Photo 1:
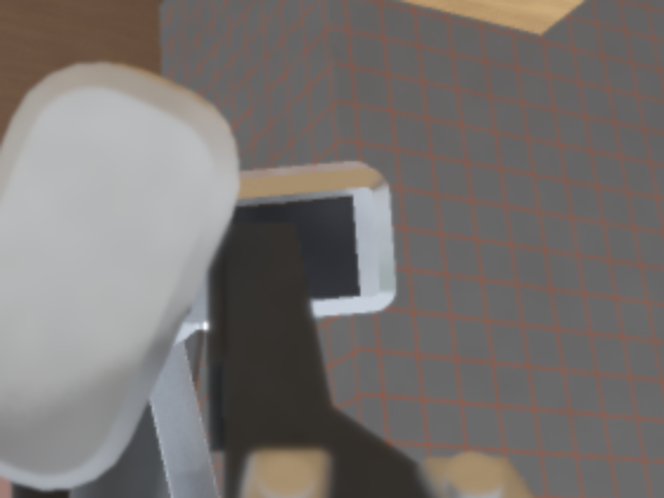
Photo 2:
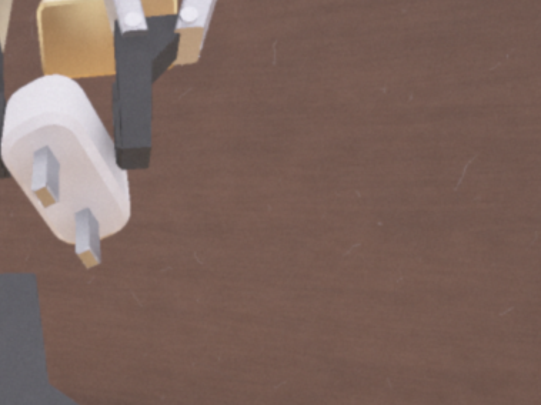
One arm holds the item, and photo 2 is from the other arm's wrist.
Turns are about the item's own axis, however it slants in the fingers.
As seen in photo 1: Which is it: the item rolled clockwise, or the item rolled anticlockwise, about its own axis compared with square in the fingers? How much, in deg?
clockwise, 25 degrees
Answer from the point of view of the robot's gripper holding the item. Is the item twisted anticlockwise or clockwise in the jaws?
clockwise
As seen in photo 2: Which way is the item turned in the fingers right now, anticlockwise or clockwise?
anticlockwise
